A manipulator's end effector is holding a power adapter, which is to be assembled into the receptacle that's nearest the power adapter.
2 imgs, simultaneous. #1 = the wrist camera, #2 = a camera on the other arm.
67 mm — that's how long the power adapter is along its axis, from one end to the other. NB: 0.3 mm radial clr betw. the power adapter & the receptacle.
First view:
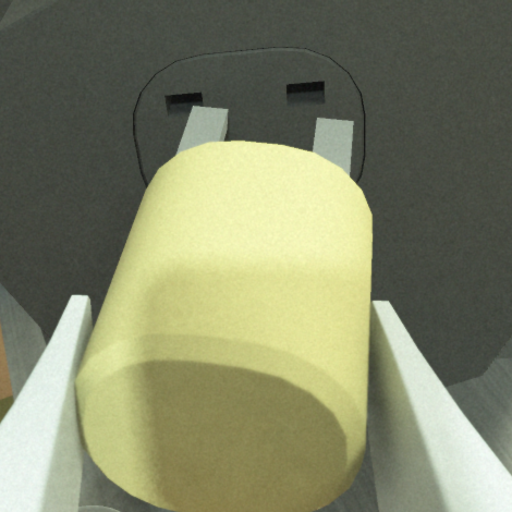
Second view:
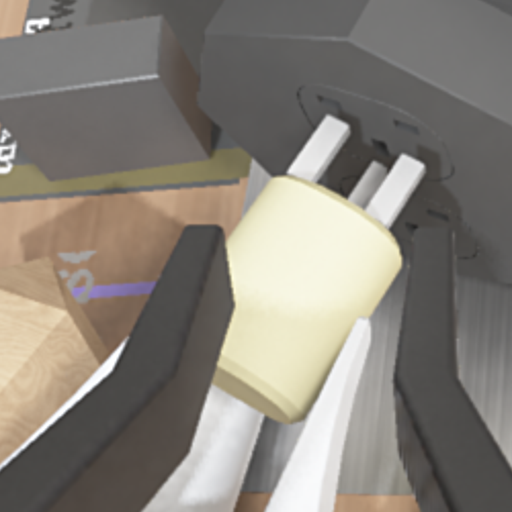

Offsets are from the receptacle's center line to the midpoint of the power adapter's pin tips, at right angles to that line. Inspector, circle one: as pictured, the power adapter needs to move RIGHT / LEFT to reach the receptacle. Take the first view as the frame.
Left

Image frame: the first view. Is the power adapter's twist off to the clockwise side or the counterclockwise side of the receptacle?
clockwise

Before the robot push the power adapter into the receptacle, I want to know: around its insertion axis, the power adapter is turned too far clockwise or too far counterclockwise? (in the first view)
Too far clockwise

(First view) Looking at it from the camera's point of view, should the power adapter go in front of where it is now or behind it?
front

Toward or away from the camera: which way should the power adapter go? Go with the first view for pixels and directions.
Toward the camera

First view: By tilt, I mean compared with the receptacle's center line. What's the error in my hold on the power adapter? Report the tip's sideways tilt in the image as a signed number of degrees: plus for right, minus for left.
6°

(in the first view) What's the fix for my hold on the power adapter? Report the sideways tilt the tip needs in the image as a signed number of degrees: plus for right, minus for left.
-6°
